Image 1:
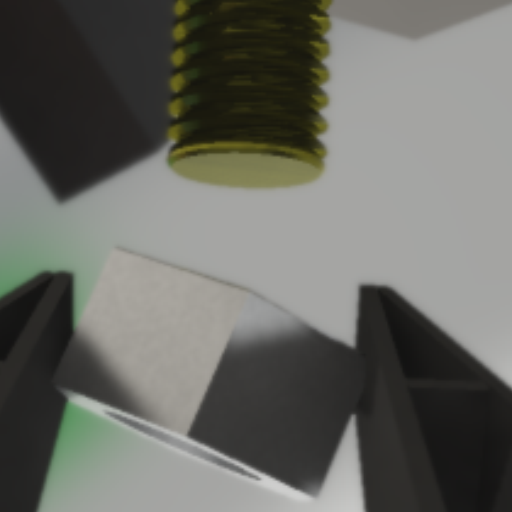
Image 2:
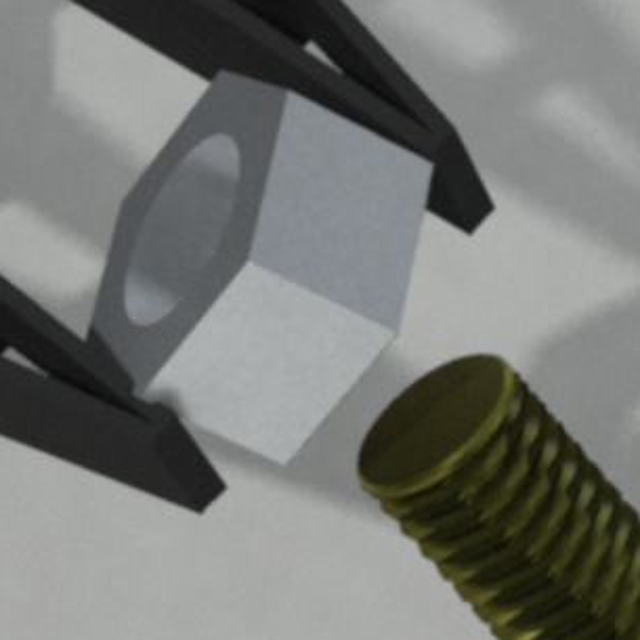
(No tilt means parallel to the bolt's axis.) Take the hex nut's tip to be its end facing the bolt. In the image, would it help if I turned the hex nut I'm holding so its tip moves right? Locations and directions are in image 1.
No

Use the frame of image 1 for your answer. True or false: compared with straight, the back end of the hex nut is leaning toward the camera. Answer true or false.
true

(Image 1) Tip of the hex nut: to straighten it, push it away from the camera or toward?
Toward

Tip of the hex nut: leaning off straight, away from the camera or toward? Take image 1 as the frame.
Away
